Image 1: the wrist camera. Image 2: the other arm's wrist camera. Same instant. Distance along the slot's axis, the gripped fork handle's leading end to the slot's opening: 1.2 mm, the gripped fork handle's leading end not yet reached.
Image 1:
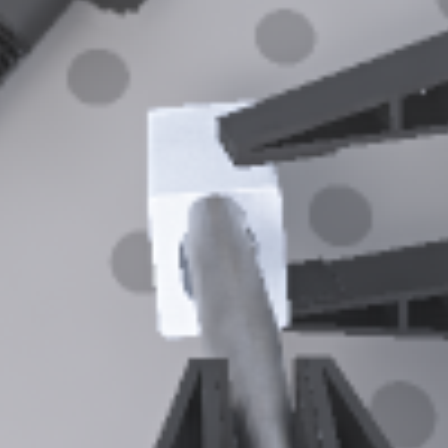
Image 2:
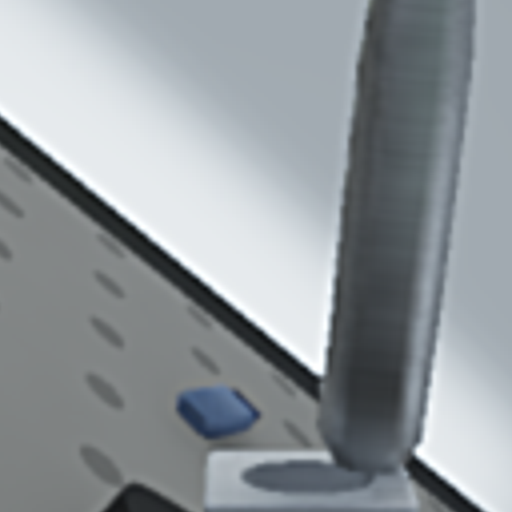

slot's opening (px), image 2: (307,476)
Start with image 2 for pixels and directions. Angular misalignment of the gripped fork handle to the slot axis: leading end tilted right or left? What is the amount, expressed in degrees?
left, 6°
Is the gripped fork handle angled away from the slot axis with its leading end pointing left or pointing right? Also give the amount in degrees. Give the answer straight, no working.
left, 6°
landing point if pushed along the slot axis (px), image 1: (212,222)
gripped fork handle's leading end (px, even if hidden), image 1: (213,226)
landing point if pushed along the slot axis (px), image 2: (365,474)
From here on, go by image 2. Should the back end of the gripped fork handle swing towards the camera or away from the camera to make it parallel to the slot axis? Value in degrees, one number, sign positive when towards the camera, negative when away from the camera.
-2
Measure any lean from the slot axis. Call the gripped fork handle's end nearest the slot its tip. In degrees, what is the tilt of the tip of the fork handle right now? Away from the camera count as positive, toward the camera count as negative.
+2°
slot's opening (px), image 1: (219,264)
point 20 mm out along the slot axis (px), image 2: (308,310)
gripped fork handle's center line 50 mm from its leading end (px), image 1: (245,367)
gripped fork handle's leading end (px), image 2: (366,465)
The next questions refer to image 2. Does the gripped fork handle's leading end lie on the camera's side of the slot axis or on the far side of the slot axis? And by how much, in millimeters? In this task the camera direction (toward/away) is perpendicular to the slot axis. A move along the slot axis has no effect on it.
far side, 1.1 mm
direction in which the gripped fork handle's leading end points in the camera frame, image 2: [-0.09, 0.97, 0.21]
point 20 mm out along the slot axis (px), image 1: (226,328)
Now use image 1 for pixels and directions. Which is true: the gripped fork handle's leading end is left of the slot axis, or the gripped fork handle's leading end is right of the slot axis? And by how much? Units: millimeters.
left, 0.4 mm
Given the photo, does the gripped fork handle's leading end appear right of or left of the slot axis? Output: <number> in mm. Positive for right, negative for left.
-0.4
